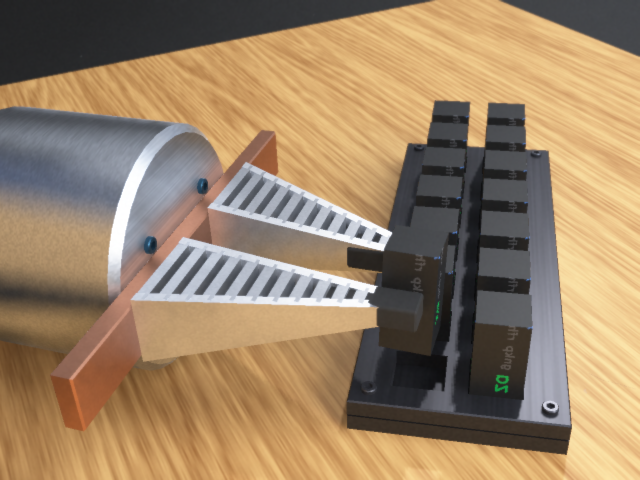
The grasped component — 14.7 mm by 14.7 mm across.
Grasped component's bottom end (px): (409, 336)
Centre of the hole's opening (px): (419, 370)
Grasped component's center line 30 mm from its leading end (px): (416, 244)
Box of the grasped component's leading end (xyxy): [378, 318, 440, 356]
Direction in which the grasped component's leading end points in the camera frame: [0.00, 0.87, 0.49]
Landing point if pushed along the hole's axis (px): (408, 369)
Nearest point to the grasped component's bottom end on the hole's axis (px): (421, 337)
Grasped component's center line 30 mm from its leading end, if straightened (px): (412, 248)
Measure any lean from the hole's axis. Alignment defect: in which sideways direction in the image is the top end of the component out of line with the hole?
Right
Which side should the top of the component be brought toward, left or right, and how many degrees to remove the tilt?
Left, 2°
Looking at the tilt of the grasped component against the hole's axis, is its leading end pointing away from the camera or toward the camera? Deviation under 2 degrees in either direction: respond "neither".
Toward
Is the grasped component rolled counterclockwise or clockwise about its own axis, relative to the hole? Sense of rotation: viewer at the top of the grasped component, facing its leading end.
Clockwise
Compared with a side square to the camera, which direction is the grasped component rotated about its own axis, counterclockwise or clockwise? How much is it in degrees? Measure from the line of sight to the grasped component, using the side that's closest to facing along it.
Clockwise, 10 degrees
